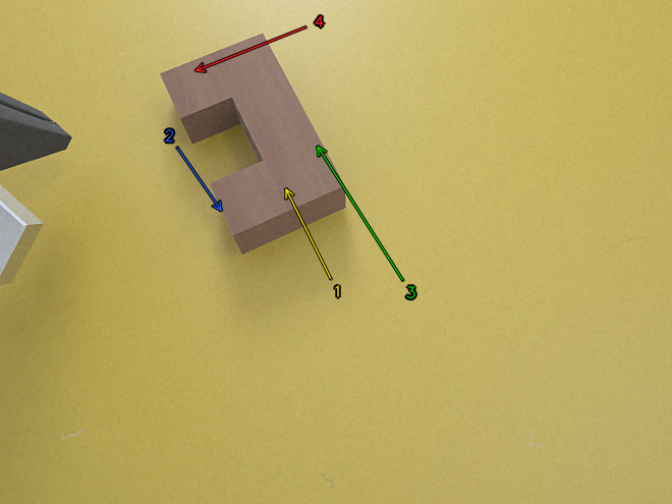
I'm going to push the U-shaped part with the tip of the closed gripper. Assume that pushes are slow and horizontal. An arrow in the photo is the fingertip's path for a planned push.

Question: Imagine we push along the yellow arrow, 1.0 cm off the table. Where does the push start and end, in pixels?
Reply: From (330, 278) to (286, 189)

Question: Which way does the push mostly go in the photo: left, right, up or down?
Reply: up

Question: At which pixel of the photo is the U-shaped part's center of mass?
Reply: (259, 137)

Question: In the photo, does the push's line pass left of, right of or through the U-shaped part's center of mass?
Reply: Through it

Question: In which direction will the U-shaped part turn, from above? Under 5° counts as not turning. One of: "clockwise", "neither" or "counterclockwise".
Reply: neither
